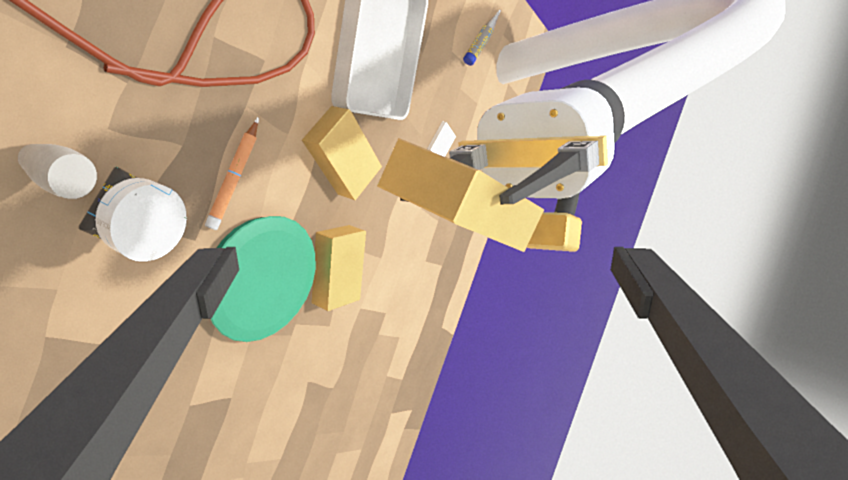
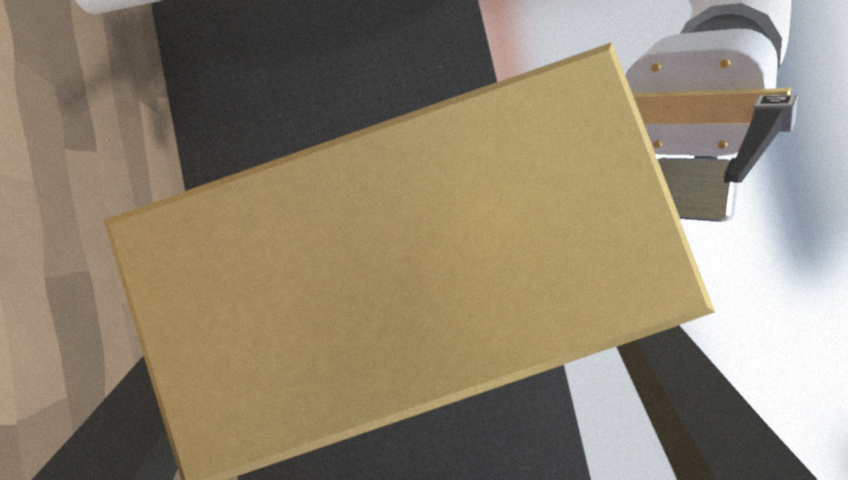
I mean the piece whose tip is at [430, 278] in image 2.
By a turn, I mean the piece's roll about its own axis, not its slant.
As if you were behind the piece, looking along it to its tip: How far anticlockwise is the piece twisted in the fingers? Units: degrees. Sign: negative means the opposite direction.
19
